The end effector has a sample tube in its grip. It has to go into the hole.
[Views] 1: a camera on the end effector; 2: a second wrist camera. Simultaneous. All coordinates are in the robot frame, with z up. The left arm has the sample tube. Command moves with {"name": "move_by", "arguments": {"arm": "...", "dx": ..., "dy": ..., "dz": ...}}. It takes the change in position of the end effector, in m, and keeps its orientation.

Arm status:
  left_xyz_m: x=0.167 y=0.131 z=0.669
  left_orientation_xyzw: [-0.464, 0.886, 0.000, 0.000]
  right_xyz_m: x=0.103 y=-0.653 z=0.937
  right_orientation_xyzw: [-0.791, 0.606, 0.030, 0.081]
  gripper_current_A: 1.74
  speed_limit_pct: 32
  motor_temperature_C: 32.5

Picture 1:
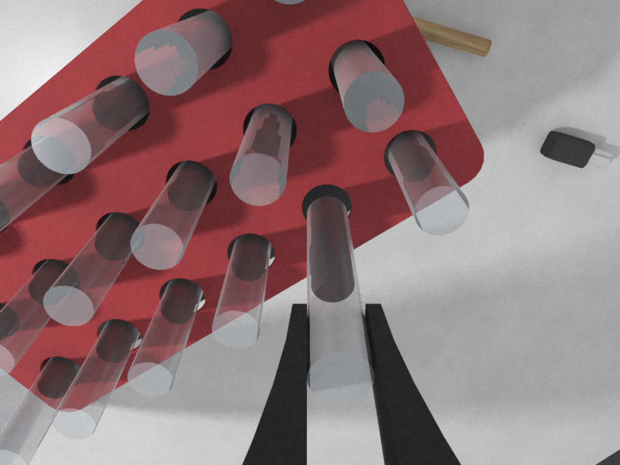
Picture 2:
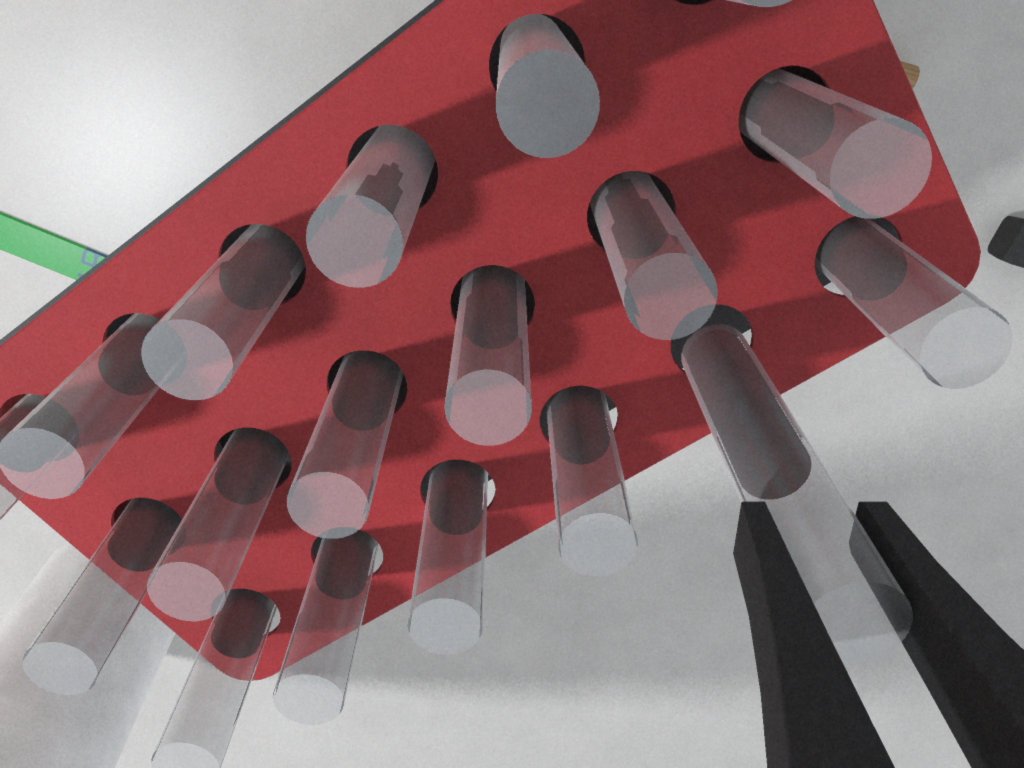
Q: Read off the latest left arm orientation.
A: [-0.464, 0.886, 0.000, 0.000]
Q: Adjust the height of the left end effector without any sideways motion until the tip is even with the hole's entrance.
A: {"name": "move_by", "arguments": {"arm": "left", "dx": 0.000, "dy": 0.000, "dz": -0.002}}
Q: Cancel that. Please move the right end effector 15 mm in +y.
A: {"name": "move_by", "arguments": {"arm": "right", "dx": 0.000, "dy": 0.015, "dz": 0.000}}
